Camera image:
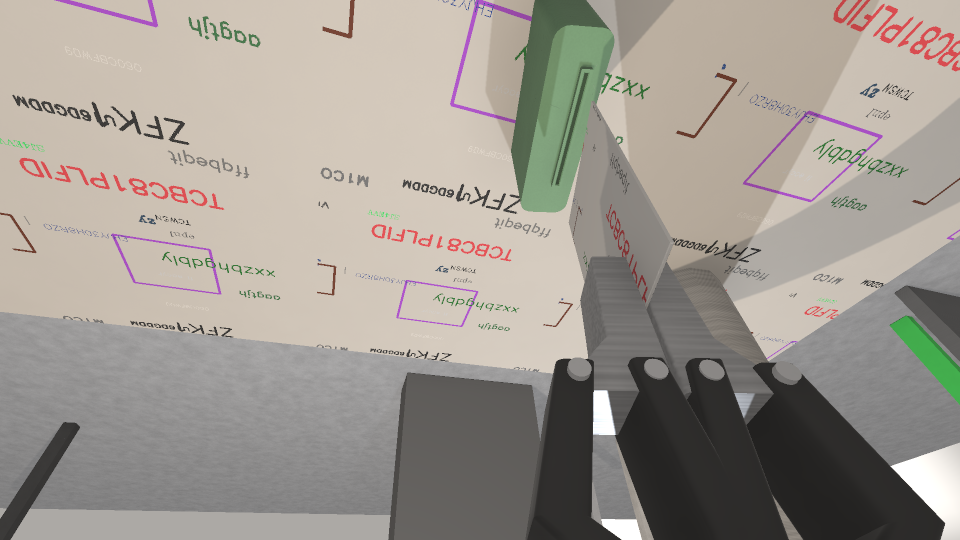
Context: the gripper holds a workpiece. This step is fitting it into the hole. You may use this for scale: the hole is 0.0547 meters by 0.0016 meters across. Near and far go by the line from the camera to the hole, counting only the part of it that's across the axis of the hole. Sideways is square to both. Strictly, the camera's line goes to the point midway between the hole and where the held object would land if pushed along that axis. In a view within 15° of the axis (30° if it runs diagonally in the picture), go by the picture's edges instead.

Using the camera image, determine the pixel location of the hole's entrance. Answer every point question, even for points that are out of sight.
[570, 135]
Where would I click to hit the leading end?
[579, 167]
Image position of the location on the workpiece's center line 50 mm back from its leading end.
[606, 241]
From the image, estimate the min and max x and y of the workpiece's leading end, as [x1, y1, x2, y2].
[569, 104, 593, 219]
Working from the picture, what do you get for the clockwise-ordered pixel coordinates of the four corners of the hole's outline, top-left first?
[584, 75], [588, 75], [559, 183], [555, 183]
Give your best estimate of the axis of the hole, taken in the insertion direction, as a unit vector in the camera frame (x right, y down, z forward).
[-0.05, -0.73, 0.68]
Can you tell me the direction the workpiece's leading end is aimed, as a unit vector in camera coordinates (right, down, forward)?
[0.01, -0.66, 0.75]
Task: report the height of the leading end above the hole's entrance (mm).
27 mm
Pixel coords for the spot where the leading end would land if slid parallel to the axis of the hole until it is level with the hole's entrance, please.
[567, 134]
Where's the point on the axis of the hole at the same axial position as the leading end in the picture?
[583, 168]
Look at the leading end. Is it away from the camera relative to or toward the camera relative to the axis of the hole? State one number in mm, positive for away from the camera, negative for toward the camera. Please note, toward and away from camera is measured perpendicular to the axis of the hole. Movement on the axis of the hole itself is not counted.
-1
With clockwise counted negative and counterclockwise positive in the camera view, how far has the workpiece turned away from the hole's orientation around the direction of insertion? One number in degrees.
+4°
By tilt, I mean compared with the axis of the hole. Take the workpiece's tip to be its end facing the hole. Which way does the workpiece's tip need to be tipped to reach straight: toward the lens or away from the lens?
Toward the lens, by 7°.
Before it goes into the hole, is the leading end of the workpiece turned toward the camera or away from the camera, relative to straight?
away
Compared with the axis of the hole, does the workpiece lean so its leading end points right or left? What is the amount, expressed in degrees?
0°
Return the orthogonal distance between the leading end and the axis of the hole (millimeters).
1 mm
